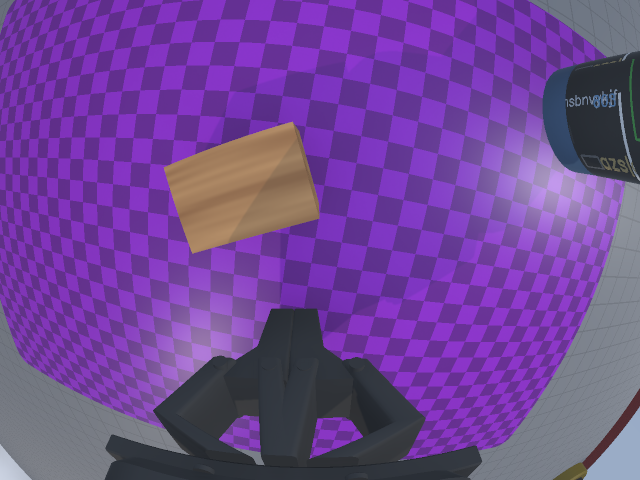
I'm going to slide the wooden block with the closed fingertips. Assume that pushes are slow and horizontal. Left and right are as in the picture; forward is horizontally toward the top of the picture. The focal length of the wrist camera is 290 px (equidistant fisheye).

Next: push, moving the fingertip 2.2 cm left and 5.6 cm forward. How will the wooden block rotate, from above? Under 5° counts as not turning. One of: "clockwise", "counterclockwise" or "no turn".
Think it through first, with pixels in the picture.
The push goes from (295, 330) to (229, 188).
In the picture, it goes mostly up.
The center of mass is at (248, 185). Projected to the push's height, it's at (253, 183).
The push's line passes left of the center of mass.
Pushing up, left of the center of mass, turns it clockwise.
Answer: clockwise
